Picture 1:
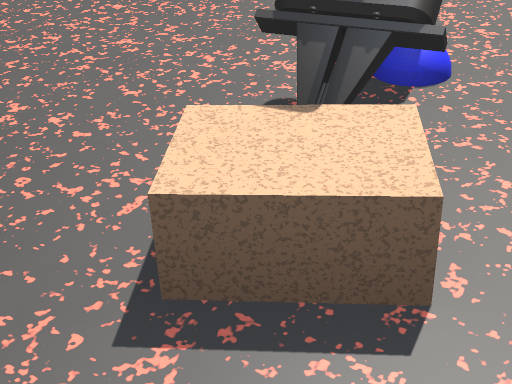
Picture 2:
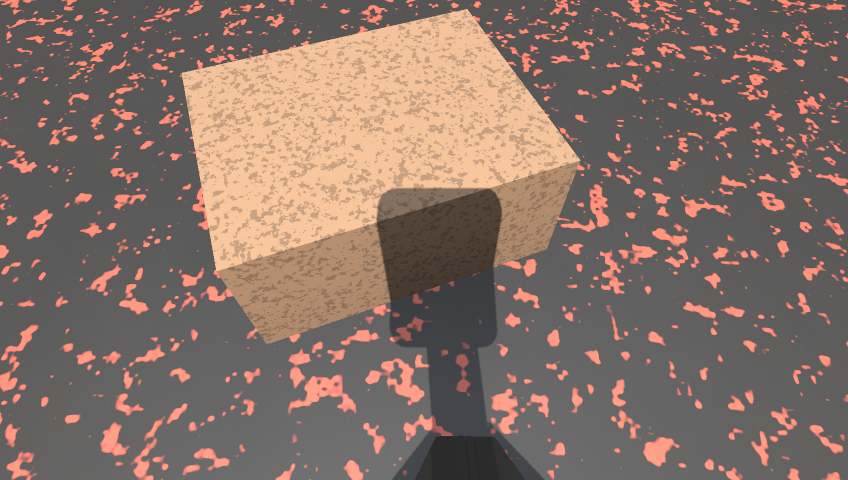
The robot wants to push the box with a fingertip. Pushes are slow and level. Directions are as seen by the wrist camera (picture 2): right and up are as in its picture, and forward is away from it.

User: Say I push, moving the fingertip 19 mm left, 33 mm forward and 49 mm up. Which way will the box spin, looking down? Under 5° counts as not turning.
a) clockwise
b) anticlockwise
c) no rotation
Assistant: c
